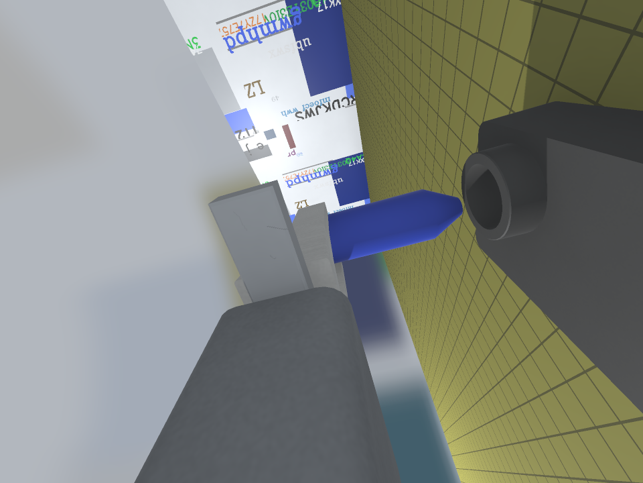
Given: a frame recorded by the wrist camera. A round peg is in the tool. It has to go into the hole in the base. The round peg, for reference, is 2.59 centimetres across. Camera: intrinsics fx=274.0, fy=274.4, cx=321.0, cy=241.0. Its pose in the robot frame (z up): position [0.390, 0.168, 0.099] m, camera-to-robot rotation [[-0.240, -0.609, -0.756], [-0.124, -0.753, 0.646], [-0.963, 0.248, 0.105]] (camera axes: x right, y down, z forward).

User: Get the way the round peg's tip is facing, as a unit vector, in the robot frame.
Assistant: [0.00, 0.00, -1.00]
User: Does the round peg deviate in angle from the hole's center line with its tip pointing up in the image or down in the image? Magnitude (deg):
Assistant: 0 degrees
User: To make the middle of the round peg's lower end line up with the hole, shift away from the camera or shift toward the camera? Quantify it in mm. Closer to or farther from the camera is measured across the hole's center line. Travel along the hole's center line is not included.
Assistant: toward, 23 mm
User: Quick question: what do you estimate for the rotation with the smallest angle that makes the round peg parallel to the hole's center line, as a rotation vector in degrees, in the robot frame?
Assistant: [0, 0, 0]
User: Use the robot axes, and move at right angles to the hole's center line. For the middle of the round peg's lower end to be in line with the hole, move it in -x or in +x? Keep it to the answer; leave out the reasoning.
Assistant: +x
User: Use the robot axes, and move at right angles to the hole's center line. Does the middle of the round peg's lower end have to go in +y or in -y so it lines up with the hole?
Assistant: -y
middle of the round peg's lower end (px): (458, 206)
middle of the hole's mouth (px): (482, 197)
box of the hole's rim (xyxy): [465, 164, 502, 229]
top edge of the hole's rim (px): (473, 165)
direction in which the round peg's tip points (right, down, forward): [0.96, -0.25, -0.11]
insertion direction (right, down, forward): [0.96, -0.25, -0.11]
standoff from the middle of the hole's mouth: 1 mm
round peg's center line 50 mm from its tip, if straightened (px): (360, 231)
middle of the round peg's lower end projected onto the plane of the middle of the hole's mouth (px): (460, 205)
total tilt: 0 degrees
